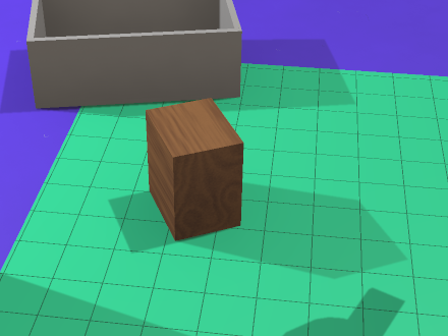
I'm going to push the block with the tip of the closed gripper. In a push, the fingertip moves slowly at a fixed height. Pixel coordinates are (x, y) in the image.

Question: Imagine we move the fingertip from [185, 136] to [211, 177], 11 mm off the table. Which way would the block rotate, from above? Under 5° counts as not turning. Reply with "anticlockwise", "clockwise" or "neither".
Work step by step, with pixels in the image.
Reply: In the image, it goes mostly down.
The center of mass is at [193, 168]. Projected to the push's height, it's at [193, 190].
The push's line passes right of the center of mass.
Pushing down, right of the center of mass, turns it clockwise.
Answer: clockwise
